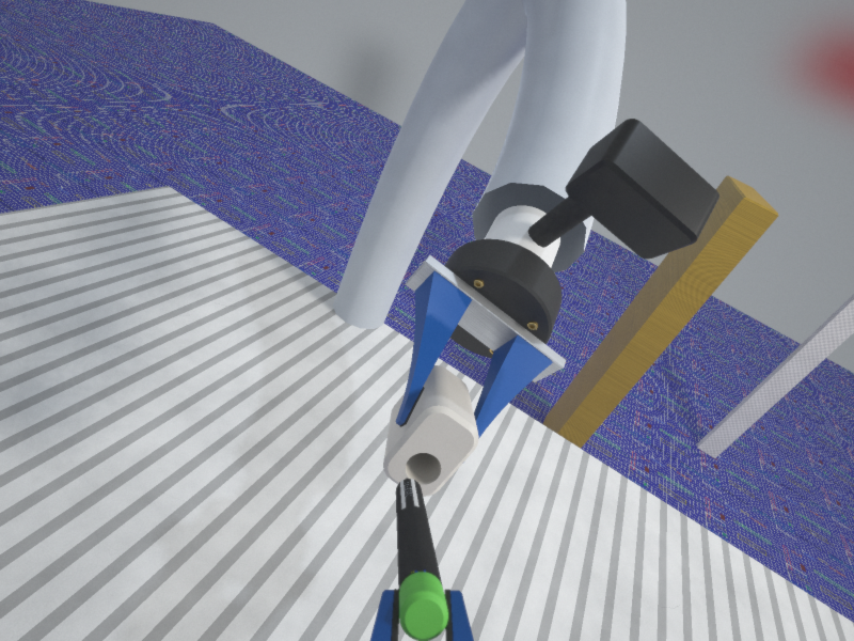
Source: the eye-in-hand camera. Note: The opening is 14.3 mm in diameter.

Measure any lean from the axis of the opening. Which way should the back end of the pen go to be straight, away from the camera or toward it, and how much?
Away from the camera, 18 degrees.
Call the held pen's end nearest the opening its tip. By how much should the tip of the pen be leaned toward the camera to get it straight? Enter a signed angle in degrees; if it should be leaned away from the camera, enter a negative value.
18°
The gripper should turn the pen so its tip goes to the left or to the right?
So the tip goes to the right.
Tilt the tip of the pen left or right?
Right
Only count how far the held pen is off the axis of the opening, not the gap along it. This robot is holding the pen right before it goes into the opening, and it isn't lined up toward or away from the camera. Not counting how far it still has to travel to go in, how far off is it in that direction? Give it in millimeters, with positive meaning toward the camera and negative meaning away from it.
-1.0 mm
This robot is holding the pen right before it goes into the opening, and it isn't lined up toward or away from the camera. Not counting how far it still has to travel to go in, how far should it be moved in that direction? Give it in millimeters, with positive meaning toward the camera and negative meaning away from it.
+1.0 mm
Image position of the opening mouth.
(423, 468)
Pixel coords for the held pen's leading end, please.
(407, 478)
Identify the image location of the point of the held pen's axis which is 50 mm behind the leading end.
(412, 523)
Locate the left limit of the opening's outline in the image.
(405, 468)
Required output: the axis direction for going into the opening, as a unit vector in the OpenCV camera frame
[0.00, -0.27, 0.96]
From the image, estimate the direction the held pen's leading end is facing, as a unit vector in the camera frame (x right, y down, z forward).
[-0.06, 0.04, 1.00]
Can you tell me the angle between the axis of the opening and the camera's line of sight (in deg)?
31°
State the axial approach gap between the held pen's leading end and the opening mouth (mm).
5.7 mm
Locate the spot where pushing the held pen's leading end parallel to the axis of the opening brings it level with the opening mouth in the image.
(407, 470)
